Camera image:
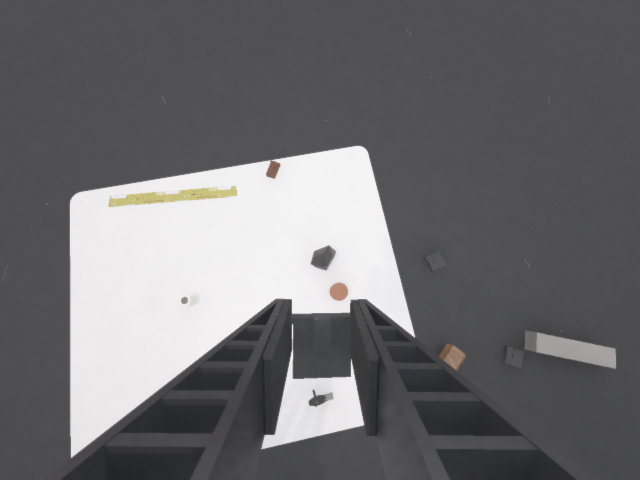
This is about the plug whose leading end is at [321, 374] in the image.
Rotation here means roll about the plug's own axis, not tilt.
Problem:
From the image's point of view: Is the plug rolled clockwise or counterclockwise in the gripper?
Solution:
Counterclockwise
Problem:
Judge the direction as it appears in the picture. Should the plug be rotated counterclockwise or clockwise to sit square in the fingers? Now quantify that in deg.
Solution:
Clockwise, 4°
